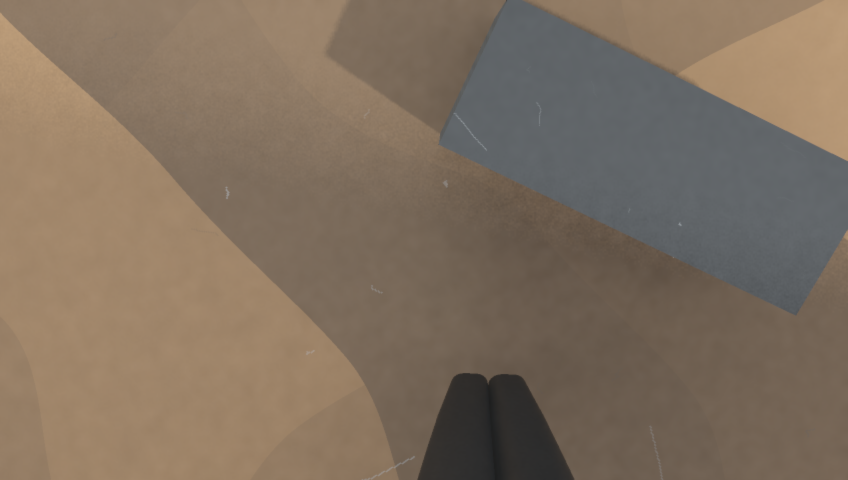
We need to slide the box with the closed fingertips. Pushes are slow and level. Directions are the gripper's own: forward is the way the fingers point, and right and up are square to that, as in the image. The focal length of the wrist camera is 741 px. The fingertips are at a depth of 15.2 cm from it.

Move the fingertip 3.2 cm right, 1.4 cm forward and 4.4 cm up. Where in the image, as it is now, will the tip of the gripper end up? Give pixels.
(659, 176)

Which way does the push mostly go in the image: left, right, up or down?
up

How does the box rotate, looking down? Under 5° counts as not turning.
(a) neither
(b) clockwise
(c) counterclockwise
c

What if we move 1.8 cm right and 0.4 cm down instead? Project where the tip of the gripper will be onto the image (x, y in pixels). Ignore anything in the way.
(571, 414)

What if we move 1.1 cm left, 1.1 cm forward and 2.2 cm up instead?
(434, 276)

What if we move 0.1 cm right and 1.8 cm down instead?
(485, 461)
